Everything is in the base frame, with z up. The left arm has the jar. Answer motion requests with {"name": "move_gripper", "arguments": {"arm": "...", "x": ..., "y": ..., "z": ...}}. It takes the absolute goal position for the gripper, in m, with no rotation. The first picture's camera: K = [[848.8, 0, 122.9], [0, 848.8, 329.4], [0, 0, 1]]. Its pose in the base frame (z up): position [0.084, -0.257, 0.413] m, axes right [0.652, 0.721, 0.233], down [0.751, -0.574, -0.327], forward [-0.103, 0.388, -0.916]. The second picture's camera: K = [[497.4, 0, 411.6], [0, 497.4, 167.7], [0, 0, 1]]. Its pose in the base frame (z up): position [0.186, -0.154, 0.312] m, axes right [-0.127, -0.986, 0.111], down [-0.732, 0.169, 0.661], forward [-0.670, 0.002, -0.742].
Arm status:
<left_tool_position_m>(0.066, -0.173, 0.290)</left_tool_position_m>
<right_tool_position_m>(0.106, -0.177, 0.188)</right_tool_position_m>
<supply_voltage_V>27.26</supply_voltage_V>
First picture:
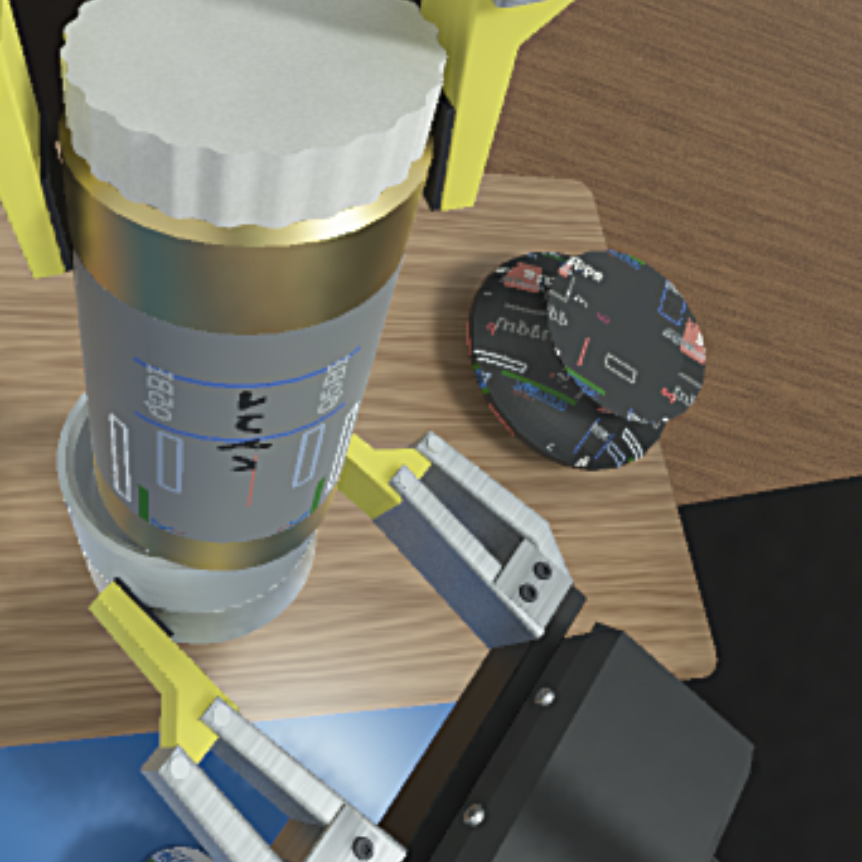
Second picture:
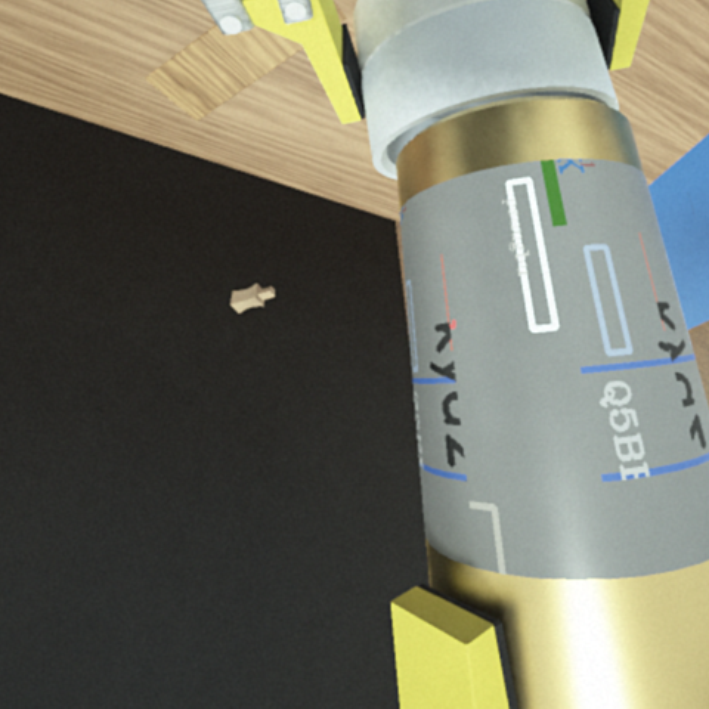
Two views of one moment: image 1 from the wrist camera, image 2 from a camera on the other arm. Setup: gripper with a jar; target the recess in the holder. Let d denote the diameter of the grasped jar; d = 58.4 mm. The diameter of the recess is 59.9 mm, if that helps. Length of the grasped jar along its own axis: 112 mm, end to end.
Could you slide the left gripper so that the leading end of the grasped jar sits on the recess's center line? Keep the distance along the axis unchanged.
{"name": "move_gripper", "arguments": {"arm": "left", "x": 0.056, "y": -0.171, "z": 0.284}}

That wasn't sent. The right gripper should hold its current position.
{"name": "move_gripper", "arguments": {"arm": "right", "x": 0.106, "y": -0.177, "z": 0.188}}
